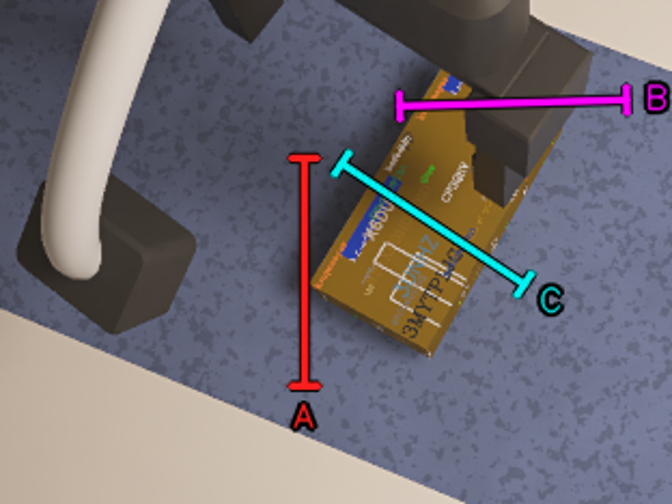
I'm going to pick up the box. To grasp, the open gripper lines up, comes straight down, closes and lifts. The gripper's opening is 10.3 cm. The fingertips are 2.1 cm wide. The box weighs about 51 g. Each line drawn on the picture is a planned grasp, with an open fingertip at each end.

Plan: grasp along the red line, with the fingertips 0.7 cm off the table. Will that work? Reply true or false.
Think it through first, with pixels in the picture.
Open fingertips: (304, 158) and (304, 385)
Way in: clear.
The fingers overlap it by 2.3 cm from their tips.
They meet a corner or a slope.
That's too steep for friction to hold.
Answer: false
